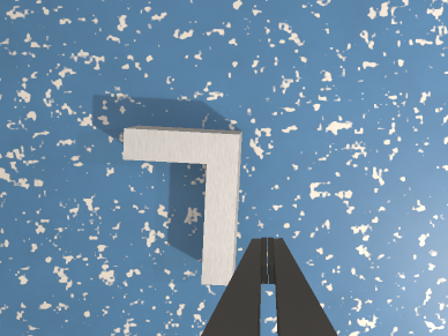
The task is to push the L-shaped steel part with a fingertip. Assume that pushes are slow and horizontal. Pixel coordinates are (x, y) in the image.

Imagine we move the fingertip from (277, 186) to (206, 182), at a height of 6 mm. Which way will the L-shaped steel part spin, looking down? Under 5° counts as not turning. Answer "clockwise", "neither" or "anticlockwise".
neither
